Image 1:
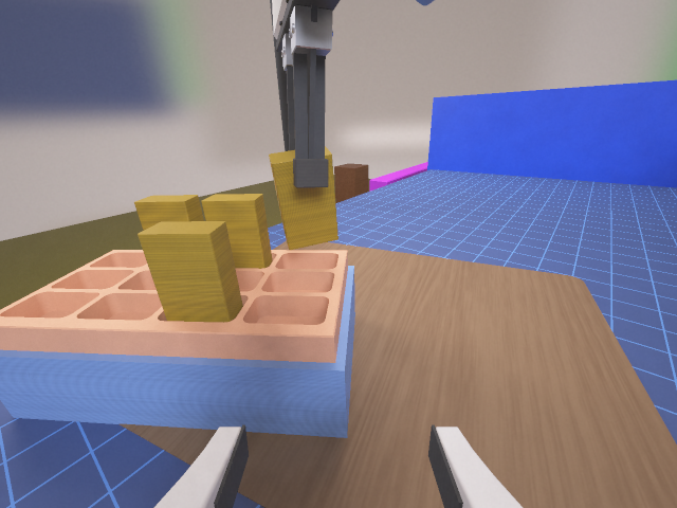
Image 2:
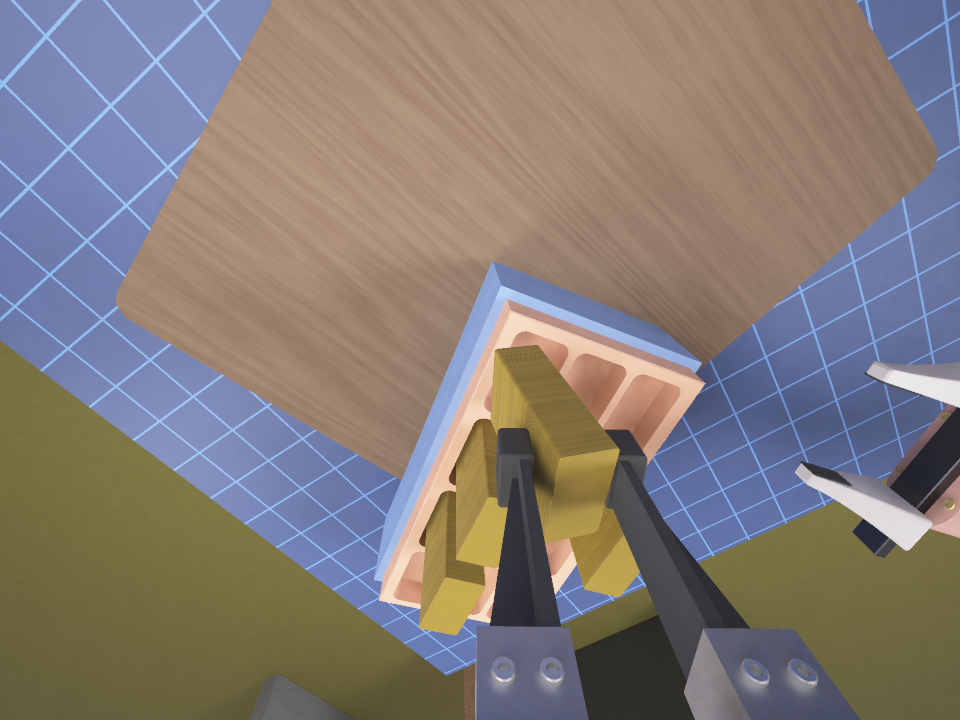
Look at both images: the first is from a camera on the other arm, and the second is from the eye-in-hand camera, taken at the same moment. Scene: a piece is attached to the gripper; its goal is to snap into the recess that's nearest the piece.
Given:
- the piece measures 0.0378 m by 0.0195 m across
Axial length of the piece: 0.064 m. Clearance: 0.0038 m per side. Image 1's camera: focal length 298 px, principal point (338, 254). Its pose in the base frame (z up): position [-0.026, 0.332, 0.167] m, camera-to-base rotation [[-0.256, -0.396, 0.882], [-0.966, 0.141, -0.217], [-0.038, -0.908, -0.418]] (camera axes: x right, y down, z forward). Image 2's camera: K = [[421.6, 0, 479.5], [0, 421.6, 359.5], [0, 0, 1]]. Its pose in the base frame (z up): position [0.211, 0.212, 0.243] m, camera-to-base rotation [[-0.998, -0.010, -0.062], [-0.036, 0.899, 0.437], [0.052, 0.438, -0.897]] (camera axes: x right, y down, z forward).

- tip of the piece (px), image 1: (311, 238)
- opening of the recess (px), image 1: (307, 260)
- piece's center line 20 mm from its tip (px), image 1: (308, 215)
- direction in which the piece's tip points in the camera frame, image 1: [0.06, 0.79, 0.61]
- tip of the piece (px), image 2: (513, 384)
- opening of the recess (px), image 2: (525, 379)
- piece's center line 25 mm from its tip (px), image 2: (534, 420)
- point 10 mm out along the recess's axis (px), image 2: (528, 389)
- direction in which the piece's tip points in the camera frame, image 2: [-0.25, -0.50, 0.83]
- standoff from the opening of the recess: 14.6 mm
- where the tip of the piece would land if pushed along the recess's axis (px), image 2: (509, 369)
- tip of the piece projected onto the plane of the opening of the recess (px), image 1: (313, 255)

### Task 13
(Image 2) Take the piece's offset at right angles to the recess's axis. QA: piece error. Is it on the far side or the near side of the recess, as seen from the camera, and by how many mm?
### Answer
Near side, 7.5 mm

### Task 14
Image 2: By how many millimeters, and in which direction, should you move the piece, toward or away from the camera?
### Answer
7.5 mm away from the camera

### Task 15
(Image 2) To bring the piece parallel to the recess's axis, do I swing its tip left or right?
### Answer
right

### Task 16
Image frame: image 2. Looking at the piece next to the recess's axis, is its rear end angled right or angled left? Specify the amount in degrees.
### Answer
10° right

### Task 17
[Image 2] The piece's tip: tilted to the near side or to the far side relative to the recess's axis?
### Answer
near side

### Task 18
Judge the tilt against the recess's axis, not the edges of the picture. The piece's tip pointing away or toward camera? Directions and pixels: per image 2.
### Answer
toward

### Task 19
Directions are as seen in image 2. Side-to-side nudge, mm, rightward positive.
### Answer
5.6 mm

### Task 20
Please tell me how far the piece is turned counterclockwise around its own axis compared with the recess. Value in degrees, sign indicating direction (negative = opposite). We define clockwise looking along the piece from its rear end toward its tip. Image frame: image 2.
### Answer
21

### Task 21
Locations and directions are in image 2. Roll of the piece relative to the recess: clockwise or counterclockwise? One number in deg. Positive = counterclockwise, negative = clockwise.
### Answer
21
